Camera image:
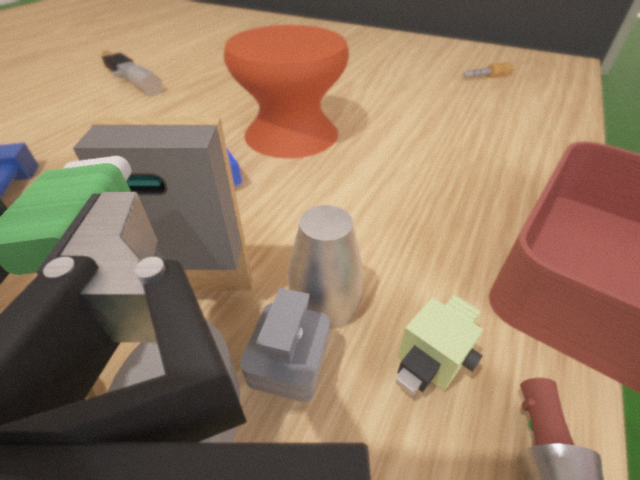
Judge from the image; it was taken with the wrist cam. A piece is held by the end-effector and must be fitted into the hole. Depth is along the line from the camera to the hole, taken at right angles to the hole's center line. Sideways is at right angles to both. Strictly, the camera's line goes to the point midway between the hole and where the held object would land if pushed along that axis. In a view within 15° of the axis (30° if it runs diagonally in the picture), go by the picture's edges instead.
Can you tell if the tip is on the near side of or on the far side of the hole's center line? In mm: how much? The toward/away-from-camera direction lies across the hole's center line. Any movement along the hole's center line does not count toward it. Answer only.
near side, 5.4 mm
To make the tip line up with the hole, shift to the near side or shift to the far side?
far side
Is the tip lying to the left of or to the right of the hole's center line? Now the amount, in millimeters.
left, 10.5 mm
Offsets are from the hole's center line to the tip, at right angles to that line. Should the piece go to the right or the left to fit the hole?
It should go to the right.
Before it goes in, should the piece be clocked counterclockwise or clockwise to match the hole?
clockwise
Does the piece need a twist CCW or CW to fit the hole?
It needs a 5° twist CW.
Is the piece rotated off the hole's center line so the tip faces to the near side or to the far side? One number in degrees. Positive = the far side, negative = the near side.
+8
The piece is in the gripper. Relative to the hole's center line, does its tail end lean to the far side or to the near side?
near side
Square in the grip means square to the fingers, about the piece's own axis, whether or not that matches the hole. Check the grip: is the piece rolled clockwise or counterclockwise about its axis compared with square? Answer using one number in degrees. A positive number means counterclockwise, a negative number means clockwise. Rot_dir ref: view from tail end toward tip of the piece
+5
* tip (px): (99, 169)
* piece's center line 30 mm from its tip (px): (52, 233)
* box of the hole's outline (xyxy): [106, 175, 165, 193]
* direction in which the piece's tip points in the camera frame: [-0.10, -0.63, 0.77]
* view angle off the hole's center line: 43°
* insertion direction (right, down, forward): [0.00, -0.70, 0.71]
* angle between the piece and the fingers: 8°
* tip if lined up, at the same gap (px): (127, 199)
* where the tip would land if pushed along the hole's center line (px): (110, 154)
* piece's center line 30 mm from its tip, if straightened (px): (43, 242)
